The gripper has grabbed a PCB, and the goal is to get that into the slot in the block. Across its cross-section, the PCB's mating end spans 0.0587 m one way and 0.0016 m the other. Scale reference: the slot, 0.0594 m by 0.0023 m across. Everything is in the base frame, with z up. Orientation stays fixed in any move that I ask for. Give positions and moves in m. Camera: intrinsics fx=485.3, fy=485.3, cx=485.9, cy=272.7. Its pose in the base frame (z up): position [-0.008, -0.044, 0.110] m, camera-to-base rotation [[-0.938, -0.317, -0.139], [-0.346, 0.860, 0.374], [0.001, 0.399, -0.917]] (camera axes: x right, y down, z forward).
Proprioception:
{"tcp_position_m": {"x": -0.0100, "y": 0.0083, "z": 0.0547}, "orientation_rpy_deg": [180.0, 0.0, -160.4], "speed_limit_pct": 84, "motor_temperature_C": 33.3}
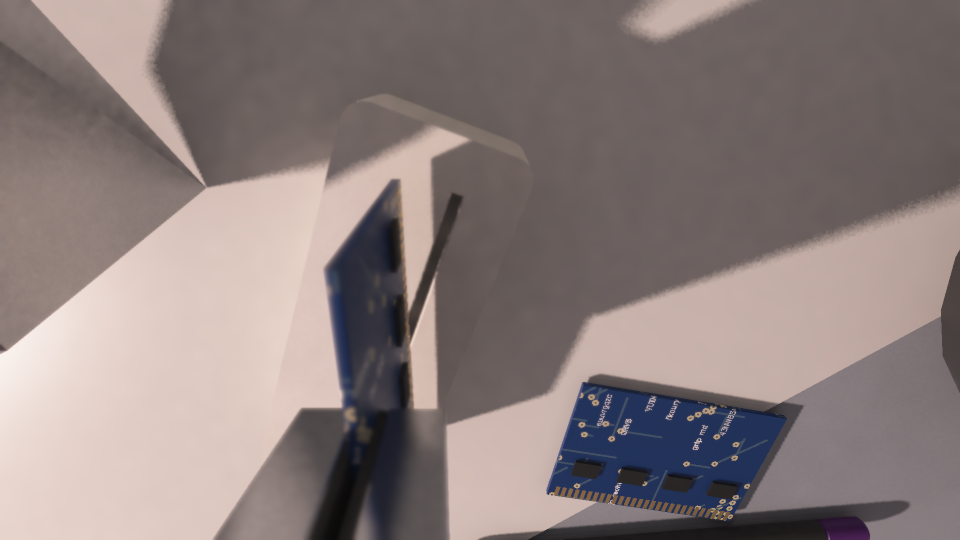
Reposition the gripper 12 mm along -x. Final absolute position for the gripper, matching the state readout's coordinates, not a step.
{"x": -0.0220, "y": 0.0083, "z": 0.0547}
